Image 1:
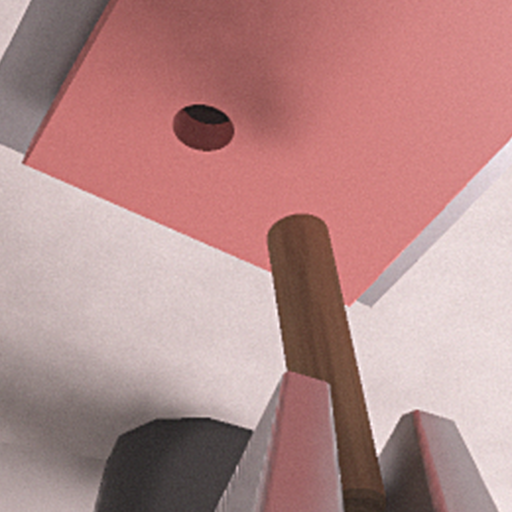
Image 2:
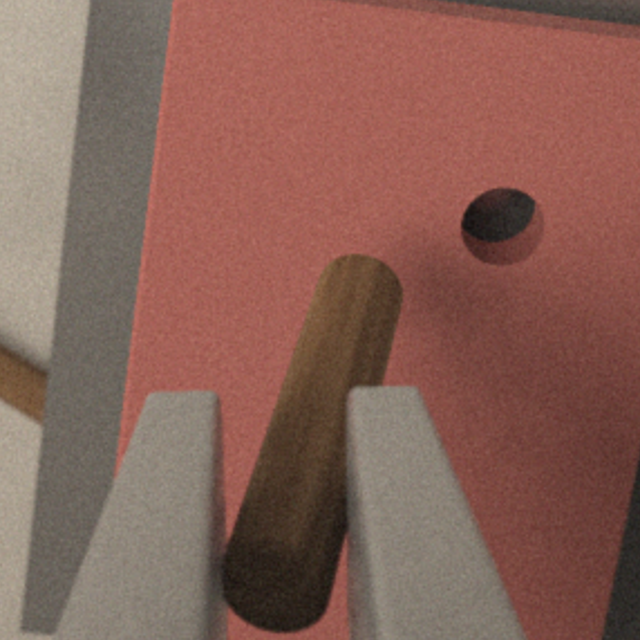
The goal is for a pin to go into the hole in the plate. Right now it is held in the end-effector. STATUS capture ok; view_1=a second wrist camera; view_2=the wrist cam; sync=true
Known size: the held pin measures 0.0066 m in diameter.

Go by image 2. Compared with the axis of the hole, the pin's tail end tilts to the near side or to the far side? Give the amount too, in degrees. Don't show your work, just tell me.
3° to the far side
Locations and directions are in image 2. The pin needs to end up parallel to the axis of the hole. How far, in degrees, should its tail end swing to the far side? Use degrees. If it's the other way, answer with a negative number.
-3
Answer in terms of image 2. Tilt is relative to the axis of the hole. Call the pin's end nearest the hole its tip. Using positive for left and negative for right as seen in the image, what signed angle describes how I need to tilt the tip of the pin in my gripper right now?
13°
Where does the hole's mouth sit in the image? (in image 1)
(203,128)
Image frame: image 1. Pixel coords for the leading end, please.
(297,232)
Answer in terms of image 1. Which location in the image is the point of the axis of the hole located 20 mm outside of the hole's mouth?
(168,263)
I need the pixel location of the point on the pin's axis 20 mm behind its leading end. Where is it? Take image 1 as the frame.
(325,388)
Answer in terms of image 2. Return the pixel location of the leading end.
(361,289)
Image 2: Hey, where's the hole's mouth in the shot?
(502,226)
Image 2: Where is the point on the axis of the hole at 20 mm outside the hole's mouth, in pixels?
(542,342)
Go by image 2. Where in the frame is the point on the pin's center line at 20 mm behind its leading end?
(313,453)
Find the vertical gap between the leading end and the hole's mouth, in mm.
11
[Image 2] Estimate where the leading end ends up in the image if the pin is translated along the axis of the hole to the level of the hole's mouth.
(354,230)
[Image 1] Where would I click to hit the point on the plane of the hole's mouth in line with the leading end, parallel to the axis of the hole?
(306,163)
